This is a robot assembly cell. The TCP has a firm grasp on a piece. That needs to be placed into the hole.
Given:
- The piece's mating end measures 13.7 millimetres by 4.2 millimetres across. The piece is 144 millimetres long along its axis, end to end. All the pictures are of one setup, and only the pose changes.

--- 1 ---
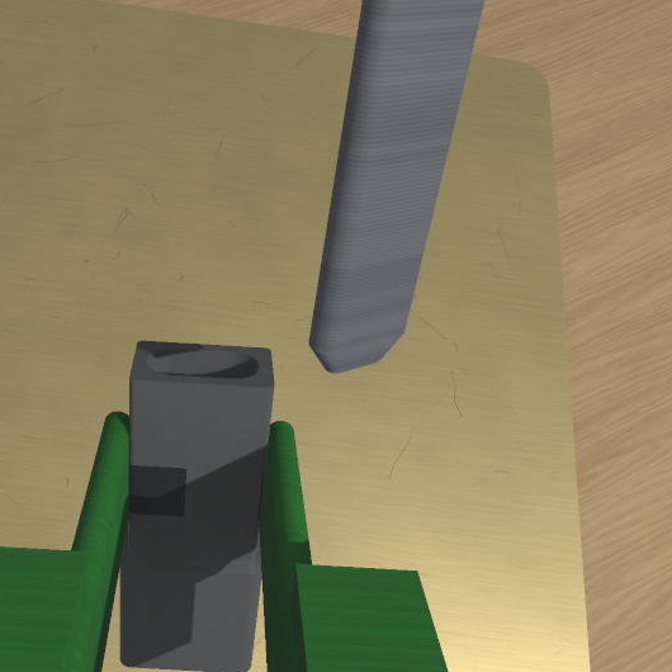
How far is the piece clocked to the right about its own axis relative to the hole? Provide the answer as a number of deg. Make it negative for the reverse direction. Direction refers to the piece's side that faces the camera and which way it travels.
+29
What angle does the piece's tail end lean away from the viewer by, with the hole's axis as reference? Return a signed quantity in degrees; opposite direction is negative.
-7
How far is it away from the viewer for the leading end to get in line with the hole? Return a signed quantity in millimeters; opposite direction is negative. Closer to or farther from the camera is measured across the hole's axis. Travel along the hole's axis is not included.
+23.7
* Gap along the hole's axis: 15.4 mm

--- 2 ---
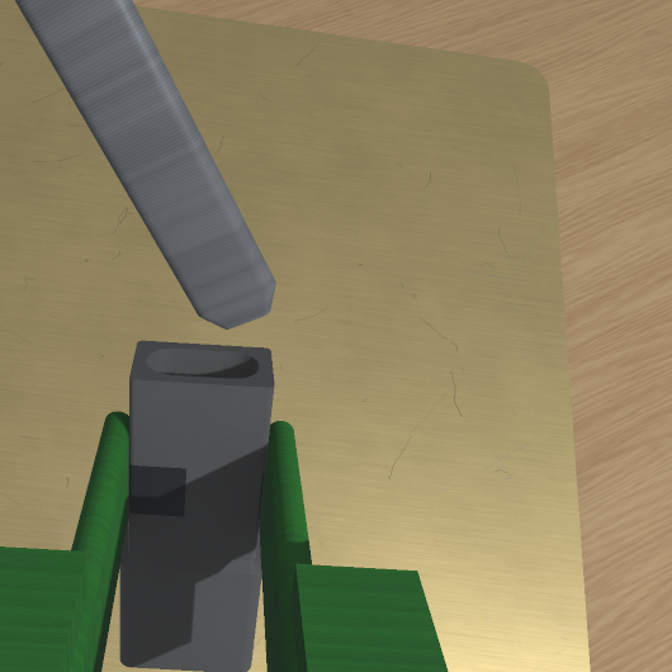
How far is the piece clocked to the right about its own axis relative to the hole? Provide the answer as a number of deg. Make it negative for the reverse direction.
-6
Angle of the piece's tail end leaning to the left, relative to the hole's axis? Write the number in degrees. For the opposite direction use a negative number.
+30
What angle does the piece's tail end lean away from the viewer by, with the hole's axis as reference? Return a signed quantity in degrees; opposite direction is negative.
-5
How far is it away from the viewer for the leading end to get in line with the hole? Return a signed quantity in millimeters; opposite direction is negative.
+0.1
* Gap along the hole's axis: 8.7 mm

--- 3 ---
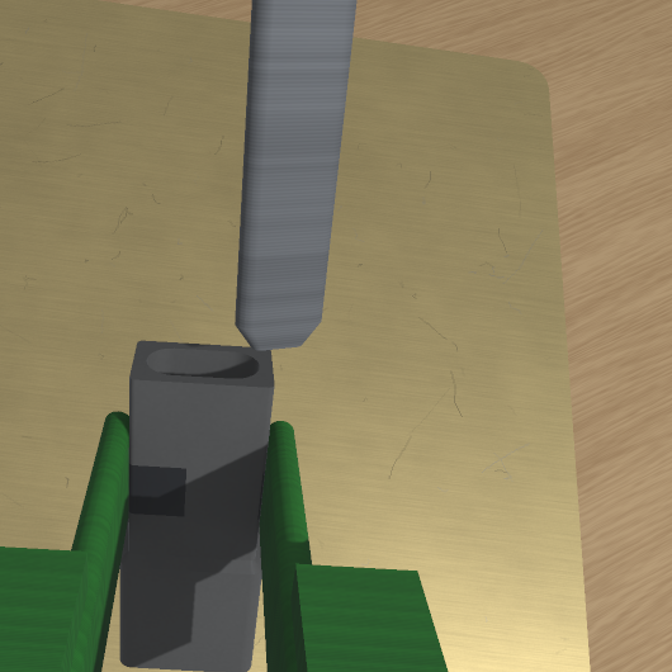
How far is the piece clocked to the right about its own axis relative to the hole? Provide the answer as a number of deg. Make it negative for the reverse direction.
+16
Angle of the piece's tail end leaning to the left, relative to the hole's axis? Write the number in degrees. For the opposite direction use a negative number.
+1
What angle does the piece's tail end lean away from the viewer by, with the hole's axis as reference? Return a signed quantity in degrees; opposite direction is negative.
0
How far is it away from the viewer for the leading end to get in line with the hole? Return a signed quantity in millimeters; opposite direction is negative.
+5.3
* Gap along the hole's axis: 7.1 mm

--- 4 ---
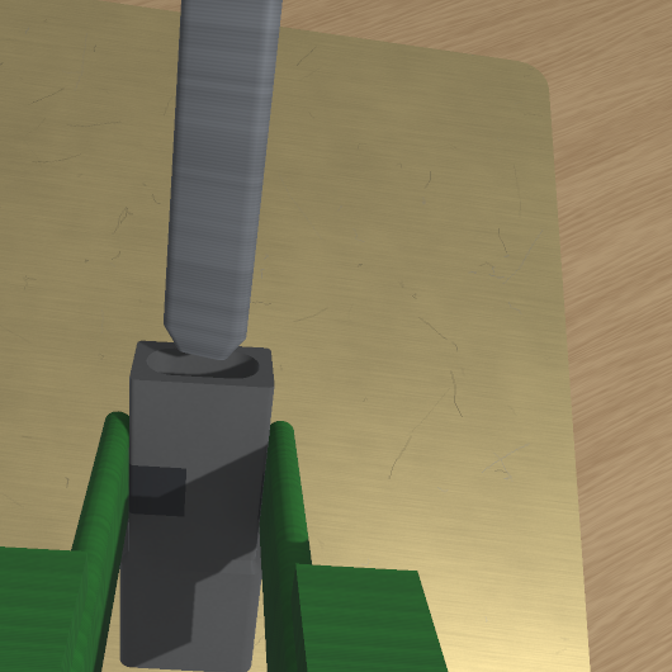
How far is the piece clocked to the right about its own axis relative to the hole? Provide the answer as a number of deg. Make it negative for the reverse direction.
-18
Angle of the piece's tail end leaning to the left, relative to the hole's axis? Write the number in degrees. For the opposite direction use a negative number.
-1
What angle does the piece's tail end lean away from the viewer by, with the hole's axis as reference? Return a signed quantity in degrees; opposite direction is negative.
+2
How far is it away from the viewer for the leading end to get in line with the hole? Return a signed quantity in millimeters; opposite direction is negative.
+2.5
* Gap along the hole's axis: 3.2 mm

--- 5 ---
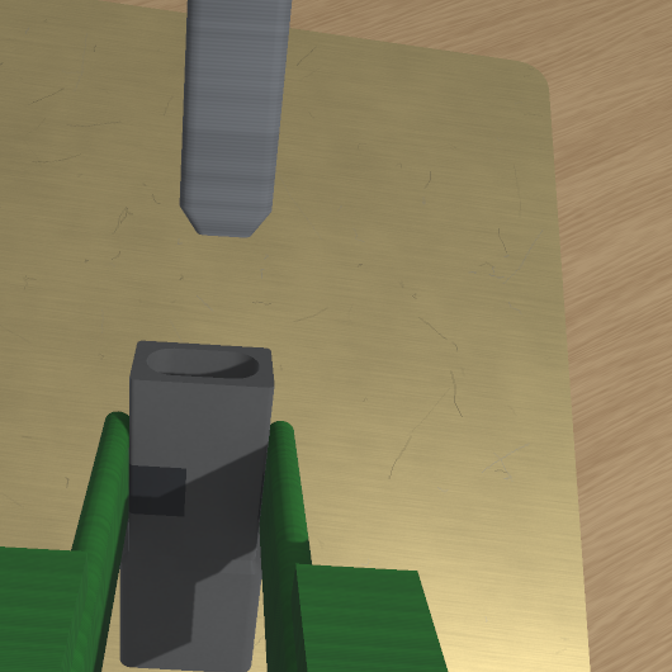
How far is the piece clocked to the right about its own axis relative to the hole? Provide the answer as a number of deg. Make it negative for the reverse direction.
0
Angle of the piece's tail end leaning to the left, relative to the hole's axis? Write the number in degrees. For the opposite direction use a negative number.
0
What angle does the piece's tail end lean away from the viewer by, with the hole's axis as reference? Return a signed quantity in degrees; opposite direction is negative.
0
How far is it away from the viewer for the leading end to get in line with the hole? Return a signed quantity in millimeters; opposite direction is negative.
+0.9
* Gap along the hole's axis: 22.8 mm

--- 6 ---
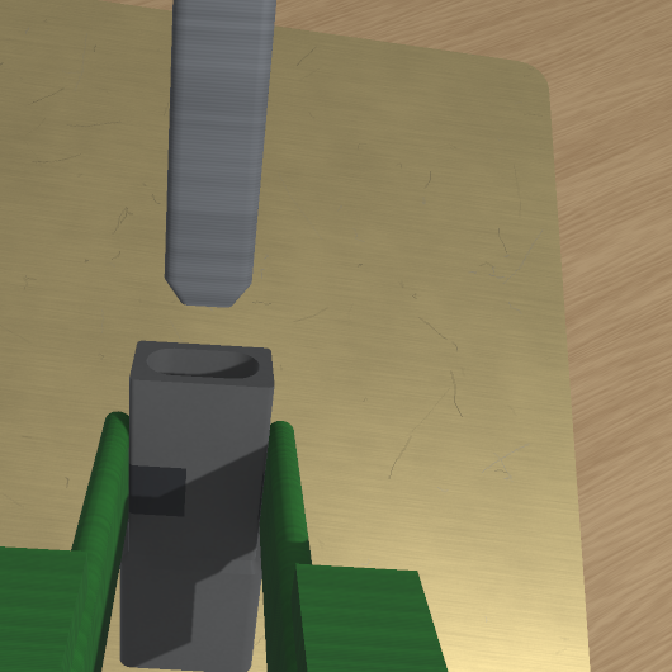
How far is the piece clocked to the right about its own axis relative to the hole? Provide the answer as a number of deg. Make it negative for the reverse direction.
0
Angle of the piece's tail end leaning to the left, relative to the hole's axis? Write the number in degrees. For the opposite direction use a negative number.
0
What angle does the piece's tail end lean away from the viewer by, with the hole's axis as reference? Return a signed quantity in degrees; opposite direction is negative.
0
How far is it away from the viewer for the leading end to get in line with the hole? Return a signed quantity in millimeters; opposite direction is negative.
0.0
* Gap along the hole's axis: 10.8 mm

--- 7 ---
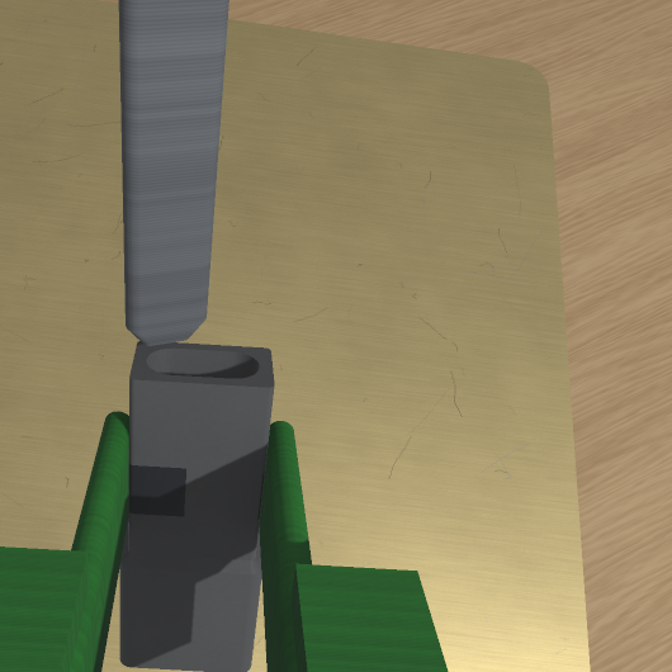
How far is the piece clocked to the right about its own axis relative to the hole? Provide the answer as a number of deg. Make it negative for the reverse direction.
+19
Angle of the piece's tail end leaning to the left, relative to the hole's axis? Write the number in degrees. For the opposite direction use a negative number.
0
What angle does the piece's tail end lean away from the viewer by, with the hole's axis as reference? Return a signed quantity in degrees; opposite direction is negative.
-15
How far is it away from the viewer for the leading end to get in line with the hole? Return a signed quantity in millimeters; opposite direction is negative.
-4.1
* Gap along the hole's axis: 2.2 mm

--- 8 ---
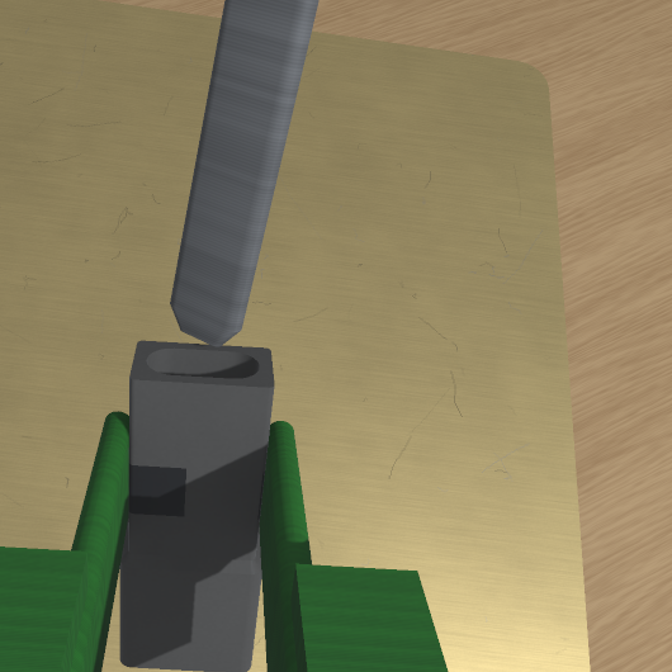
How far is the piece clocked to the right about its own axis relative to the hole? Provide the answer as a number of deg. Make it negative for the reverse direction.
-31
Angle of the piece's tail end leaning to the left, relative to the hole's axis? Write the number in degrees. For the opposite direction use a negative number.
-8
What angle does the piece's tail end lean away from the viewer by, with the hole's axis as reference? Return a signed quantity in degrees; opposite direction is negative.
-1
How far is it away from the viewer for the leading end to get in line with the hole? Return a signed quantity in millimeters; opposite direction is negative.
-5.1
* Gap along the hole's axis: 2.3 mm
